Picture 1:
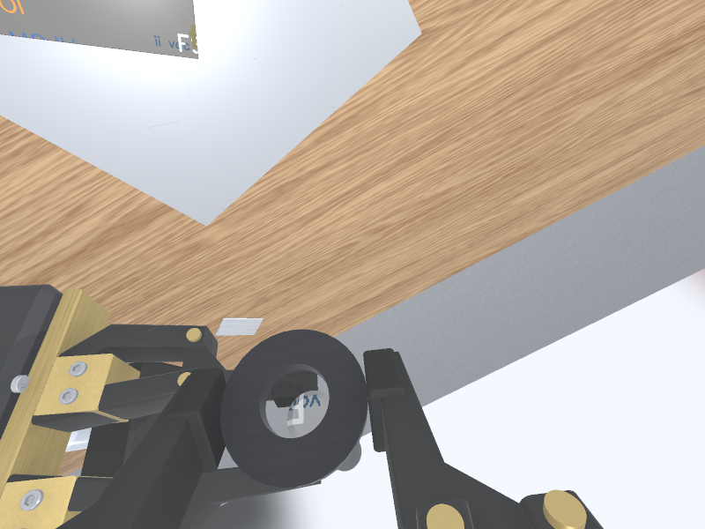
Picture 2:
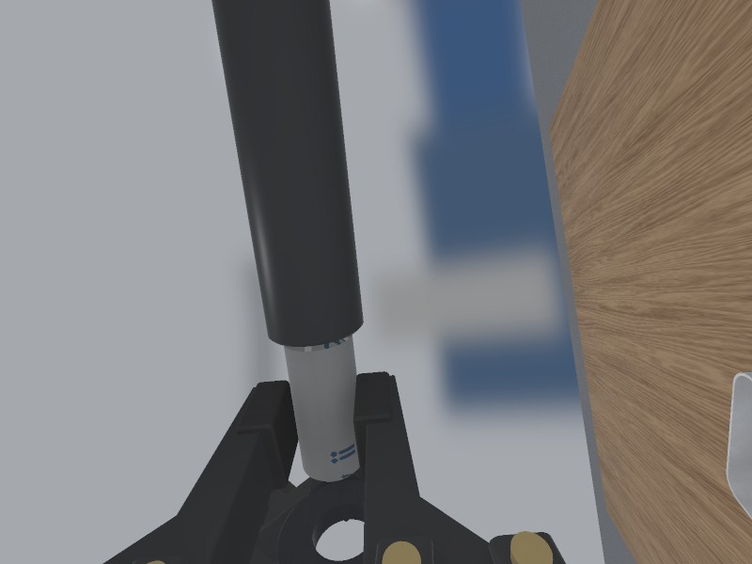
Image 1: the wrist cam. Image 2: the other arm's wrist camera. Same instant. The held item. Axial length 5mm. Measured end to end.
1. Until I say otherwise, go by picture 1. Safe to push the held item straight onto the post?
Yes. It's lined up and straight, so guide it straight on.
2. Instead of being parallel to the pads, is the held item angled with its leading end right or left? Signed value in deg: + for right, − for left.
0
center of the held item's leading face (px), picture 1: (298, 403)
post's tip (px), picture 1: (311, 416)
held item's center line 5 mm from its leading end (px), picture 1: (294, 399)
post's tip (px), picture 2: (335, 463)
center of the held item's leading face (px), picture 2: (344, 529)
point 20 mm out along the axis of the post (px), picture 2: (344, 531)
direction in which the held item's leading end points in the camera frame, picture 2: [-0.09, -0.97, -0.21]
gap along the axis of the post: 19.3 mm
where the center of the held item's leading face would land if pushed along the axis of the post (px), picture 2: (335, 464)
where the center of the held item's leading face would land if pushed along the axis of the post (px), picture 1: (311, 416)
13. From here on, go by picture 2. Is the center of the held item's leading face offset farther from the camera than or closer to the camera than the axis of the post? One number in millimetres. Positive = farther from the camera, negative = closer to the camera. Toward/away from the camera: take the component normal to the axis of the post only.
-0.2
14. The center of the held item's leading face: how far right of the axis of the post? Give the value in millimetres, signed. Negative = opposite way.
0.0
